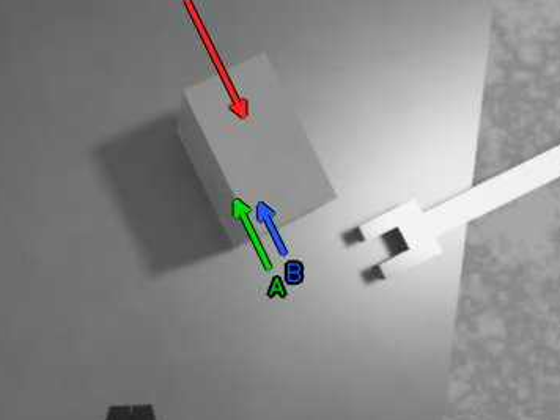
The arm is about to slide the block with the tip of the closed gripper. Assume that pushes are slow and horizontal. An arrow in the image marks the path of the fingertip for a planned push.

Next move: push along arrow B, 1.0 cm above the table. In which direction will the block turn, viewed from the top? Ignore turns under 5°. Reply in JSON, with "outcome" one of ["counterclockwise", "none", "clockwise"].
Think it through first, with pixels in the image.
The push goes from [283, 253] to [260, 205].
In the image, it goes mostly up.
The center of mass is at [248, 160]. Projected to the push's height, it's at [242, 169].
The push's line passes through the center of mass.
Pushing up, through the center of mass, slides it with almost no turn.
Answer: {"outcome": "none"}
